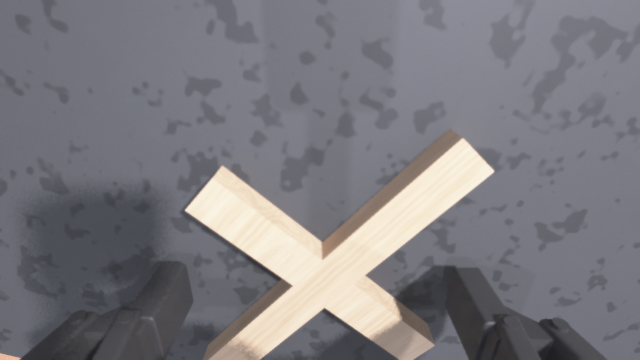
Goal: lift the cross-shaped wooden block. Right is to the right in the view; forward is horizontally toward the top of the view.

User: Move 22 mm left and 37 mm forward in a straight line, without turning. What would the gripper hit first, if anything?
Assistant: The cross-shaped wooden block
